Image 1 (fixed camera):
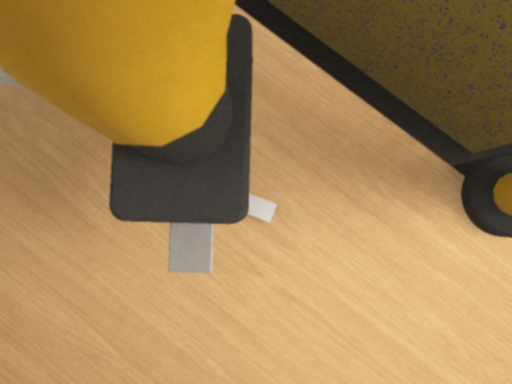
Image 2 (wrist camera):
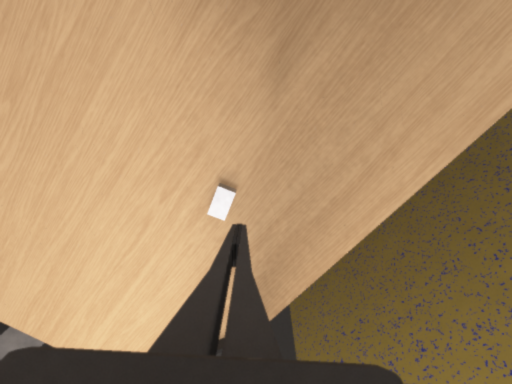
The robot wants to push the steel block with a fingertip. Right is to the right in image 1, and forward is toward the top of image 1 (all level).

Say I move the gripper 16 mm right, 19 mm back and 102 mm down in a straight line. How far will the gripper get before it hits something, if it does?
All the way
